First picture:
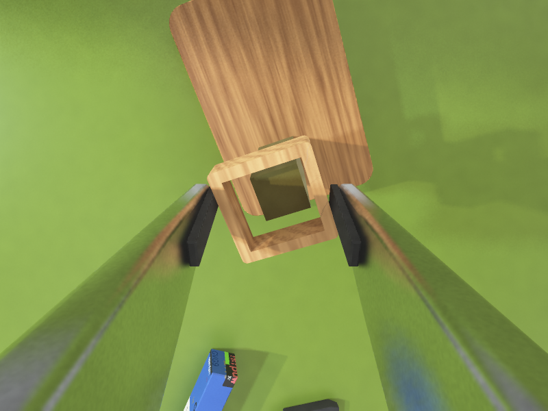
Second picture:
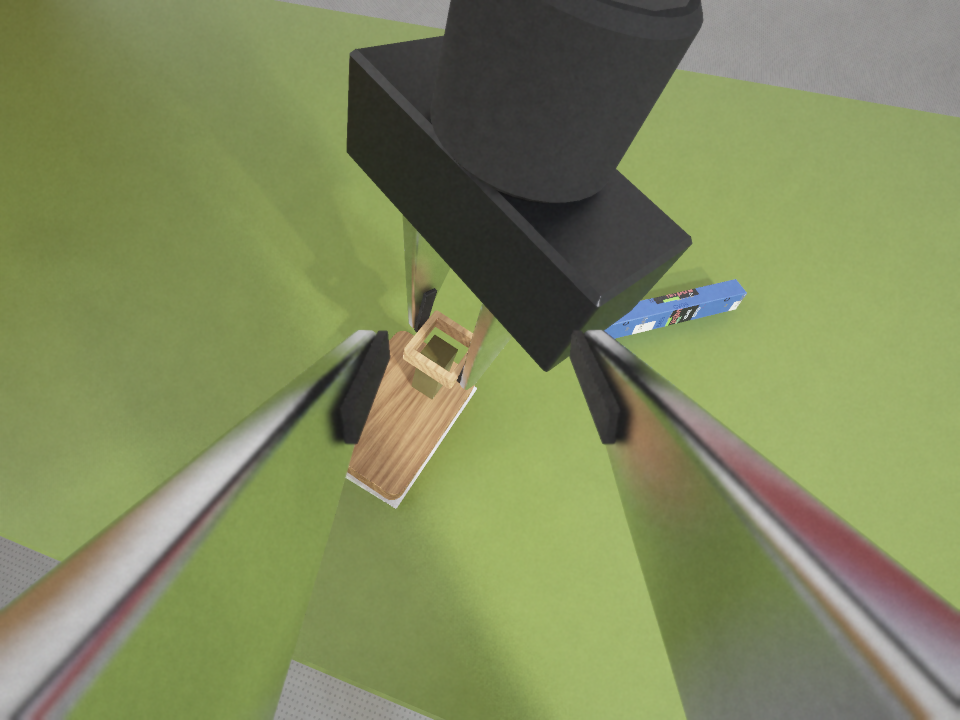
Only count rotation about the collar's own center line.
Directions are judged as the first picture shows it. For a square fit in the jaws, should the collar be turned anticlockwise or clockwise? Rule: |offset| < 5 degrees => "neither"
Clockwise
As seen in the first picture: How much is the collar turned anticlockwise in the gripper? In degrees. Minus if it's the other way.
19
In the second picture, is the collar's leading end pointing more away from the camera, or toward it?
Away
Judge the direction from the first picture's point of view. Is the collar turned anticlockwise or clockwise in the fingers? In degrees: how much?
Anticlockwise, 19 degrees
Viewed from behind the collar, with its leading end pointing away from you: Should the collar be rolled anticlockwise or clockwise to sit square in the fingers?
Clockwise
